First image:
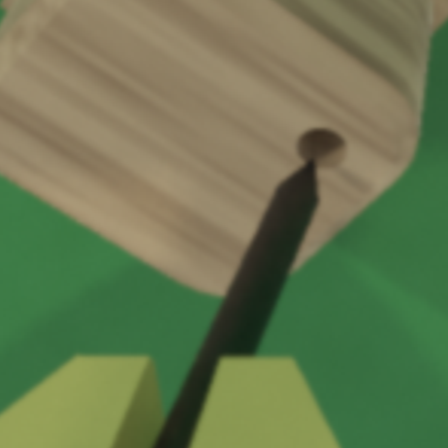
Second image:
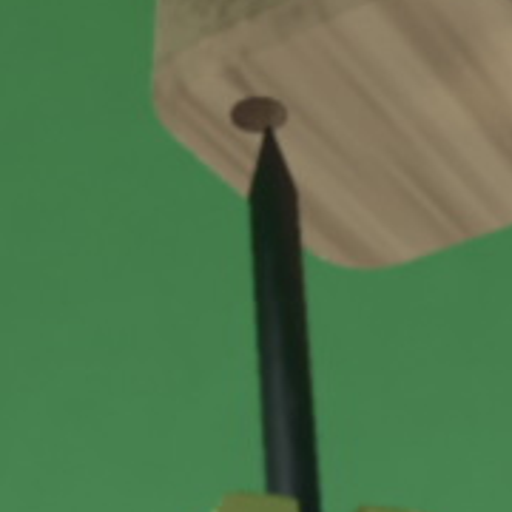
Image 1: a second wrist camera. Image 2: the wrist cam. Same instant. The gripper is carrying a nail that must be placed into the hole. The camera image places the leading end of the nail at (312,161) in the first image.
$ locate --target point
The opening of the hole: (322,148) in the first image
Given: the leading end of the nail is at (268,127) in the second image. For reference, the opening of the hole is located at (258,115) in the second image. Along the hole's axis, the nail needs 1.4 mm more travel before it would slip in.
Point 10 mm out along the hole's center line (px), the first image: (306,224)
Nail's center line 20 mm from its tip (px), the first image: (251,298)
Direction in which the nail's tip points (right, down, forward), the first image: [0.12, -0.42, 0.90]
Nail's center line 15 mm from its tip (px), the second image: (280,304)
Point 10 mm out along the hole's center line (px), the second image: (260,218)
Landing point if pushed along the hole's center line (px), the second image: (268,113)
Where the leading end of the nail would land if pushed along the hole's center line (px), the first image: (314,151)
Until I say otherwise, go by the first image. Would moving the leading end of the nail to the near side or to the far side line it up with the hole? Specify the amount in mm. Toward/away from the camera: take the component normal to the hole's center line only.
0.5 mm to the near side
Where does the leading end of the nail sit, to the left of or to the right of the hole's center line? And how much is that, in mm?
0.6 mm left
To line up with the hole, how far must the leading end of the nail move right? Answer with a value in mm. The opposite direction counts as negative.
0.6
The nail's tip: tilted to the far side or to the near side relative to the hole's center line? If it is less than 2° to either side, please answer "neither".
Far side
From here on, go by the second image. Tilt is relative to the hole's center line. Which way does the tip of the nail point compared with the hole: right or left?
Left
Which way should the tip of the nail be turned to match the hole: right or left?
Right
